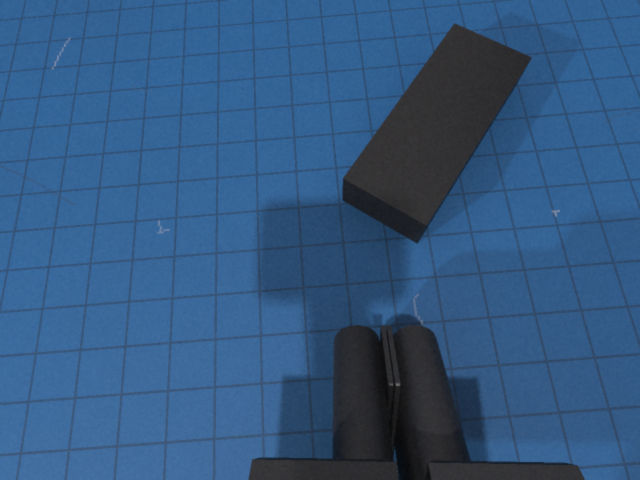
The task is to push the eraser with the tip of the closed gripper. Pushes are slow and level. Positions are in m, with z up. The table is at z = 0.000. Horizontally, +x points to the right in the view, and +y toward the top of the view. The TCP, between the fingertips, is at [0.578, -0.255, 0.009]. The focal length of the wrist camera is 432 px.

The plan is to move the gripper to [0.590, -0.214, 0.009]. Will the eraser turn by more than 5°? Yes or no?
No

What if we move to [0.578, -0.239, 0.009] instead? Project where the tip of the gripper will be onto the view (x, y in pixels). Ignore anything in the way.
[380, 293]

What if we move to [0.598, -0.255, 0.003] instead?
[466, 365]

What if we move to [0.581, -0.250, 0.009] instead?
[397, 340]

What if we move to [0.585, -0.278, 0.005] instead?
[419, 476]

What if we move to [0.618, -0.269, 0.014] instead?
[589, 431]
